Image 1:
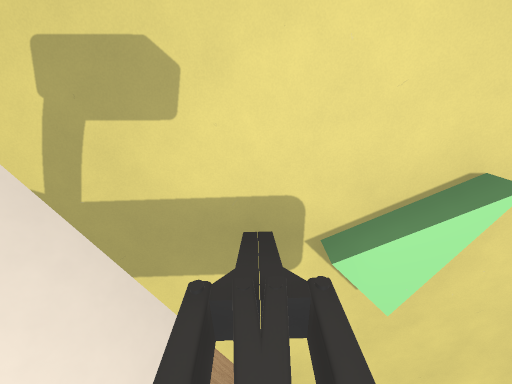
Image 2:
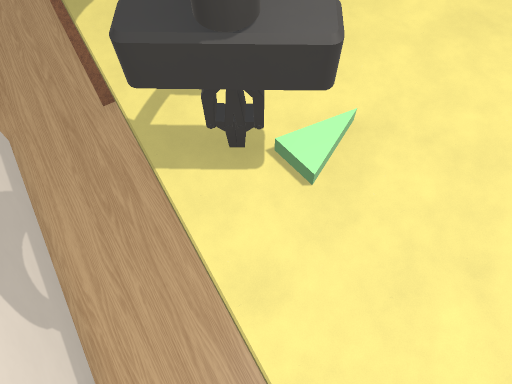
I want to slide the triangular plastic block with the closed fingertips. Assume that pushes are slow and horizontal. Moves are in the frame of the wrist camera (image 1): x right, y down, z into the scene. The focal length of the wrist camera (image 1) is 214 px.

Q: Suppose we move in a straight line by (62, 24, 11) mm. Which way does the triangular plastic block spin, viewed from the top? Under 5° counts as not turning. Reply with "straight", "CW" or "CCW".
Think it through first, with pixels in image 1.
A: The push goes from (258, 248) to (372, 287).
In image 1, it goes mostly right.
The center of mass is at (398, 249).
The push's line passes below the center of mass.
Pushing right, below the center of mass, turns it counterclockwise.
Answer: CCW
